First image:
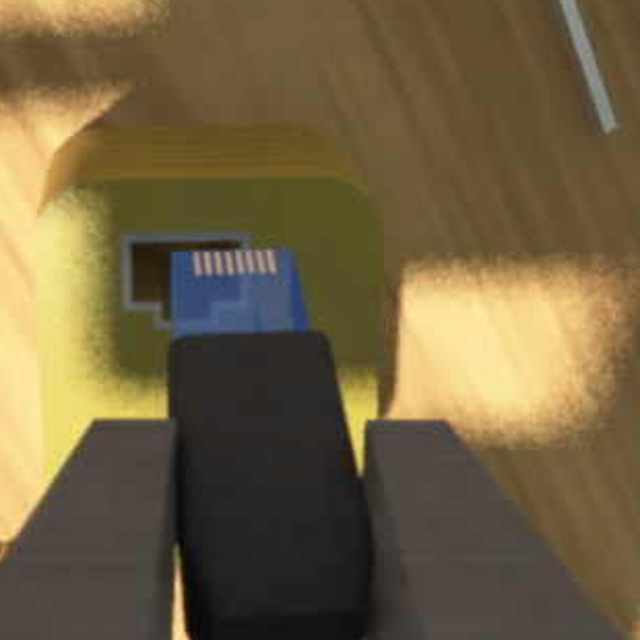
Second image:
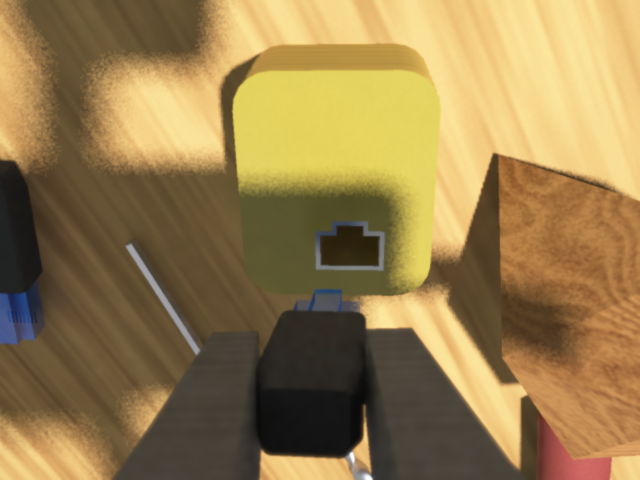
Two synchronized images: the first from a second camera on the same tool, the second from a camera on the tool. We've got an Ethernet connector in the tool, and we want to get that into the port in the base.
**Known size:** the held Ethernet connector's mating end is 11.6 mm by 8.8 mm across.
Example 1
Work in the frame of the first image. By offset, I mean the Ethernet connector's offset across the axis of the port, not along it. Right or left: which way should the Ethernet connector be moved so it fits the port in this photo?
left
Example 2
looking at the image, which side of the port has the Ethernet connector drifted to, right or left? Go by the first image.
right
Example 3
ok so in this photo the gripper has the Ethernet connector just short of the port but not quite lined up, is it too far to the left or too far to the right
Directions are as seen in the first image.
too far to the right
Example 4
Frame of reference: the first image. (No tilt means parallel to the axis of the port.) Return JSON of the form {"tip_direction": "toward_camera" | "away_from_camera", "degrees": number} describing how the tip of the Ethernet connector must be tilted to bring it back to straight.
{"tip_direction": "away_from_camera", "degrees": 17}
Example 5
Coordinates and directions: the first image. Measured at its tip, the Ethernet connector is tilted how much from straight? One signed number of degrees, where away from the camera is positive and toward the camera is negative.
-17°
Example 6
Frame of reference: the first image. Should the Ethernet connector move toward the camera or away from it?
away
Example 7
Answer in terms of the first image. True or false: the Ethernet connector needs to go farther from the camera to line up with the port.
True
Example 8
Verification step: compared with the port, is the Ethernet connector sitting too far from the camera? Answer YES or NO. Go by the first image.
NO
